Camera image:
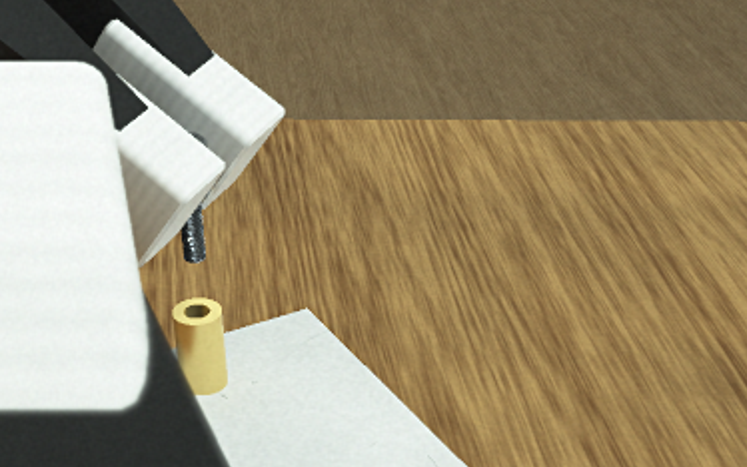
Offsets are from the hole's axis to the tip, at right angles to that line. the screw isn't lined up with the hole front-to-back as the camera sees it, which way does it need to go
forward, toward the camera
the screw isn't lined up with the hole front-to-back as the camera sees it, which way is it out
back, away from the camera
